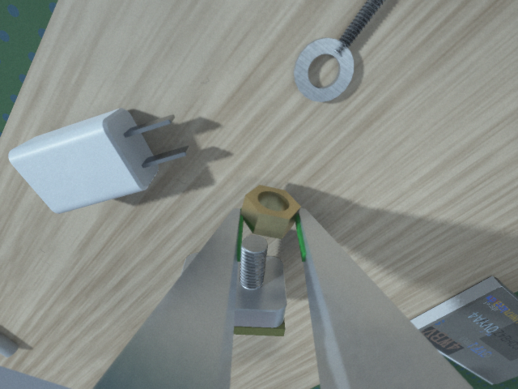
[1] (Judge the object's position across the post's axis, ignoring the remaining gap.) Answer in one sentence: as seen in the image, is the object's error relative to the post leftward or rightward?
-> Its error is rightward.
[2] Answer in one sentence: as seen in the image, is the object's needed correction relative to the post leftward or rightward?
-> Its needed correction is leftward.
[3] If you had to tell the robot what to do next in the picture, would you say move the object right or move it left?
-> I'd say move it left.
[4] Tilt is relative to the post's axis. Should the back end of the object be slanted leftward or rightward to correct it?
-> It should be slanted leftward.
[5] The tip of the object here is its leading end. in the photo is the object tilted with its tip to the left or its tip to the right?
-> left
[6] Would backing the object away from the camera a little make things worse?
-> No
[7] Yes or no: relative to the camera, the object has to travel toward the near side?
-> No
